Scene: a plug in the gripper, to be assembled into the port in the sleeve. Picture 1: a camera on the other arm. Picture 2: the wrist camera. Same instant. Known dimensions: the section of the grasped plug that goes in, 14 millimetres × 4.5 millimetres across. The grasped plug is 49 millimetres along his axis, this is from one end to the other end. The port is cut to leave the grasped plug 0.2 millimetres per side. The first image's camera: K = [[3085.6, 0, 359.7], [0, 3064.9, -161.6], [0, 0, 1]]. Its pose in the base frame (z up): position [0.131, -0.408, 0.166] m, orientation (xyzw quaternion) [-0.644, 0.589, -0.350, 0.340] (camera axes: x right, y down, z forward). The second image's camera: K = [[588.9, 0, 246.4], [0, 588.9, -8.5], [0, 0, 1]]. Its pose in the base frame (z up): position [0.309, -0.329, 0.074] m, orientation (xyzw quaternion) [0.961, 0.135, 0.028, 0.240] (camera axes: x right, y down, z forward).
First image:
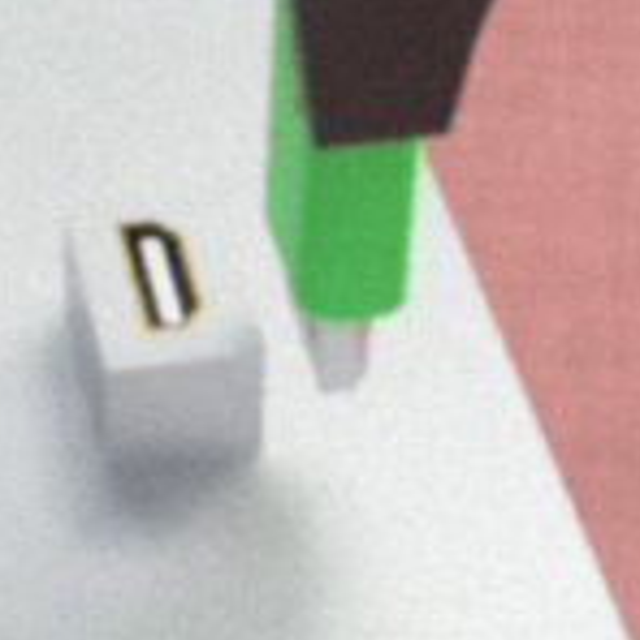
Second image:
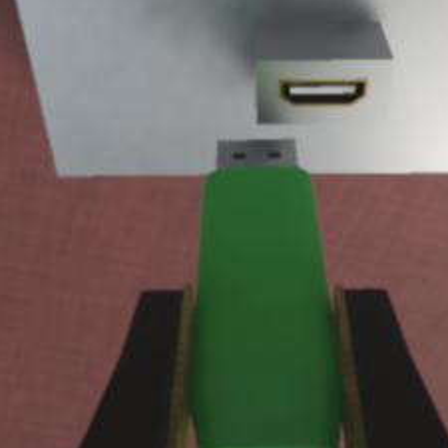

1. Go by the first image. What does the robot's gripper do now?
Shift the plug 14.4 mm left and 8.7 mm farther from the camera. Then push it straight in.
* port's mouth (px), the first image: [161, 273]
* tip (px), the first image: [328, 341]
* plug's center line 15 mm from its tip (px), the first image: [337, 199]
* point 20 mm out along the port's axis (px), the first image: [165, 88]
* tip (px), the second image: [256, 147]
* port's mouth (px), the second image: [323, 93]
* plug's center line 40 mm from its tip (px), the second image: [265, 380]
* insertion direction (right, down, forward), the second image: [0.01, -0.47, 0.88]
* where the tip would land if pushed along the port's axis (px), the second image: [256, 146]
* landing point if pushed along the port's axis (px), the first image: [327, 344]
